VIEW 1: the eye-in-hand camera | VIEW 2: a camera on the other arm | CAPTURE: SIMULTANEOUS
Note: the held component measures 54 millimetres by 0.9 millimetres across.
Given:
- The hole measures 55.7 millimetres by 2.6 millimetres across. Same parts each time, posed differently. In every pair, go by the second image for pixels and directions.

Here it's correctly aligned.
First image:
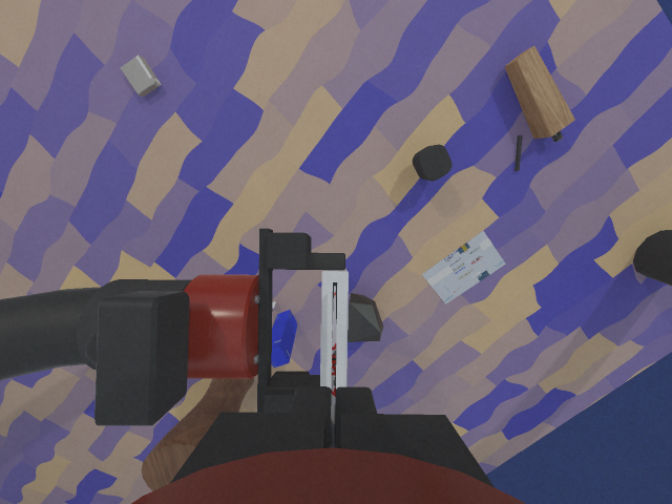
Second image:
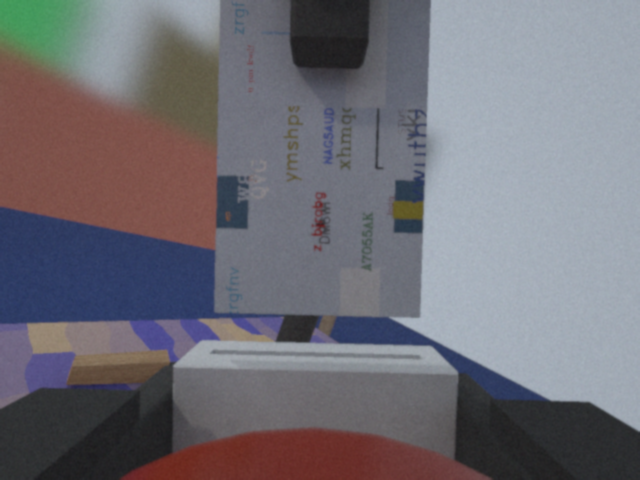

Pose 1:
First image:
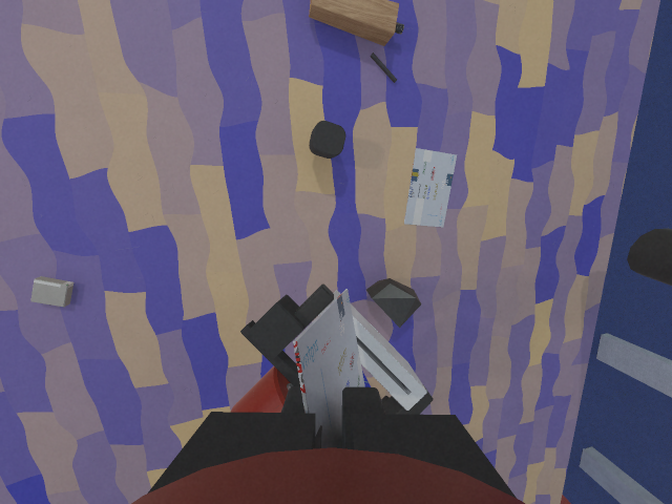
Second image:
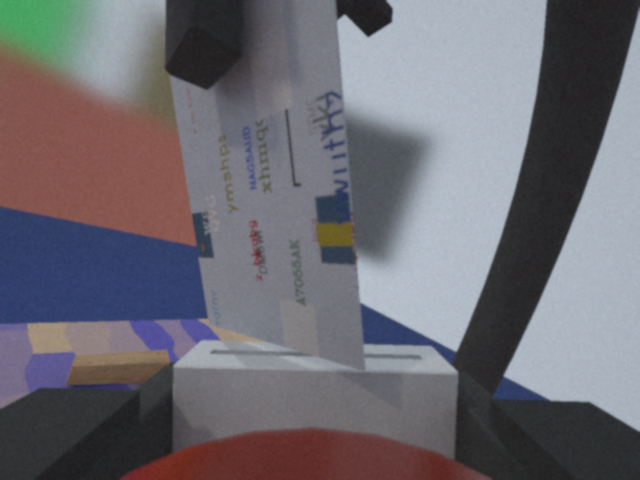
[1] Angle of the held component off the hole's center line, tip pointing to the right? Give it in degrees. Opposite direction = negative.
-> 8
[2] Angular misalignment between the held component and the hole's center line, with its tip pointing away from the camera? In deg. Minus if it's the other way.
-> 5
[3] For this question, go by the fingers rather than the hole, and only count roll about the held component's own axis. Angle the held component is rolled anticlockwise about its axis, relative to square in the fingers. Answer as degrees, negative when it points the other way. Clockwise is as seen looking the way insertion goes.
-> 11
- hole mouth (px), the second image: (316, 354)
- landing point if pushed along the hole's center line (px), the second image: (269, 353)

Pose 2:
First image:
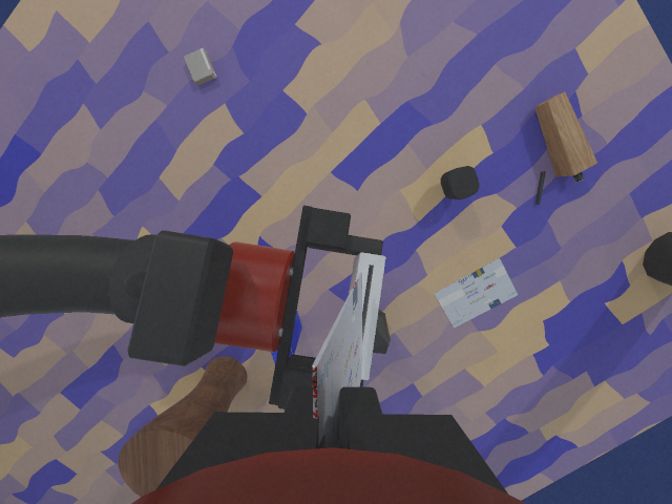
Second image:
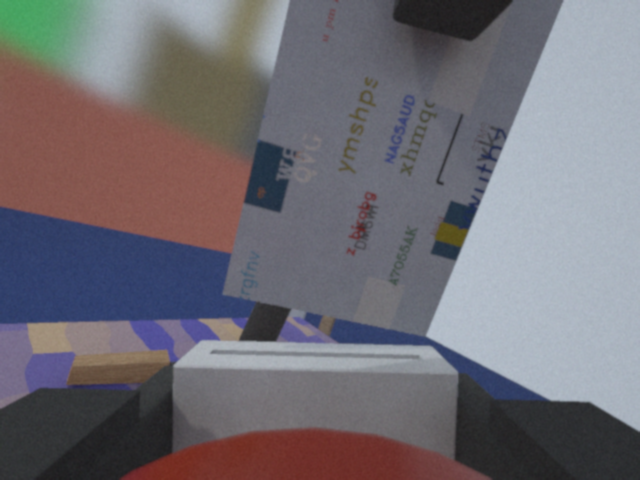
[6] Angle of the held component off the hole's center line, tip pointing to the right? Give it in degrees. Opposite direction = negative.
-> -15
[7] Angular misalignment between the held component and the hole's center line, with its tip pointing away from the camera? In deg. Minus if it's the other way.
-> 10
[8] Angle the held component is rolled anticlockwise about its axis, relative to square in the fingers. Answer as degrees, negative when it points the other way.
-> 1
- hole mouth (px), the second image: (316, 354)
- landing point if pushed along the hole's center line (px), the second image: (329, 359)
